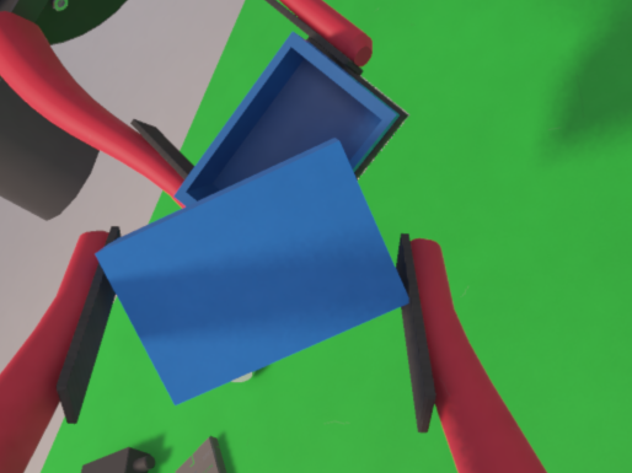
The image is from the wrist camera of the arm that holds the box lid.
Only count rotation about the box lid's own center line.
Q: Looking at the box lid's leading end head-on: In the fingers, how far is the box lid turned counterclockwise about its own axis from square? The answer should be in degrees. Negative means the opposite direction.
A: -26
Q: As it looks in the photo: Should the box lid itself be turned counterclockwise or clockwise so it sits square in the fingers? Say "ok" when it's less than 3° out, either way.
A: Clockwise
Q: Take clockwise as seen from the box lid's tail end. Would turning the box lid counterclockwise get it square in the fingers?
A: No
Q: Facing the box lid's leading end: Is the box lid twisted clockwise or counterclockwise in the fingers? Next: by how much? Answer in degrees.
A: 26° clockwise
